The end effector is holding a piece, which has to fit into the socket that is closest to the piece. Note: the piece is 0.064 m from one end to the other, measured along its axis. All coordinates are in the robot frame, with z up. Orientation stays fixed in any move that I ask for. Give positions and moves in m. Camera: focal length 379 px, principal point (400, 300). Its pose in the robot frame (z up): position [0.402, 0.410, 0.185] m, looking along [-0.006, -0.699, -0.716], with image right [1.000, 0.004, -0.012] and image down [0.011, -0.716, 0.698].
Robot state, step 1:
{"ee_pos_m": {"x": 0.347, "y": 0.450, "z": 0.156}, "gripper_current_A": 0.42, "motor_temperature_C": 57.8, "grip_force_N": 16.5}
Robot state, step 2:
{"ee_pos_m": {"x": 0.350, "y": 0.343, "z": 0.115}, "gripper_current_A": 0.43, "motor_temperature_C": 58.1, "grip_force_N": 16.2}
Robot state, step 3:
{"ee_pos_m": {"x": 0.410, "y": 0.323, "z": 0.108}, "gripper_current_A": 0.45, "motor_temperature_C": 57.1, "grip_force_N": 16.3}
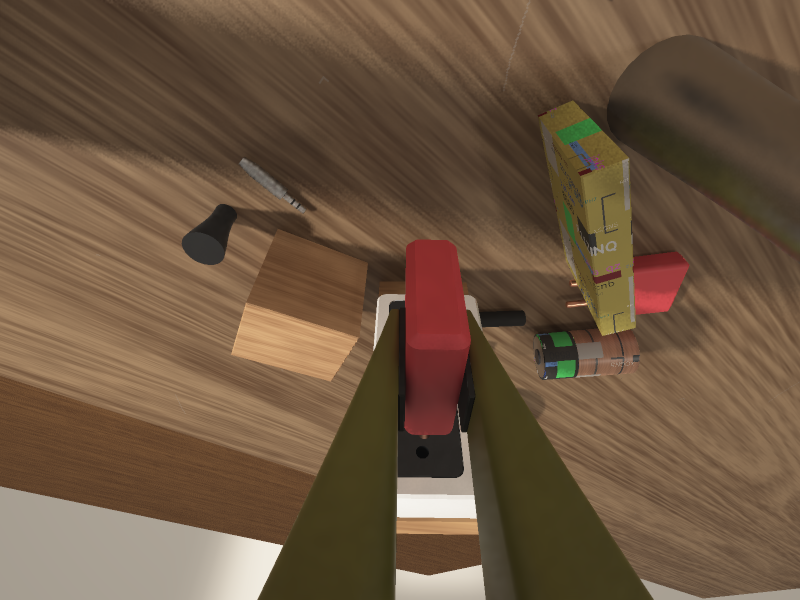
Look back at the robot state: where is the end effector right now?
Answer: {"x": 0.410, "y": 0.323, "z": 0.108}
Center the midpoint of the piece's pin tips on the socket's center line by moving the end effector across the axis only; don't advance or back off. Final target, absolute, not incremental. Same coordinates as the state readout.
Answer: {"x": 0.410, "y": 0.323, "z": 0.108}
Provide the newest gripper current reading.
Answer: 0.45 A
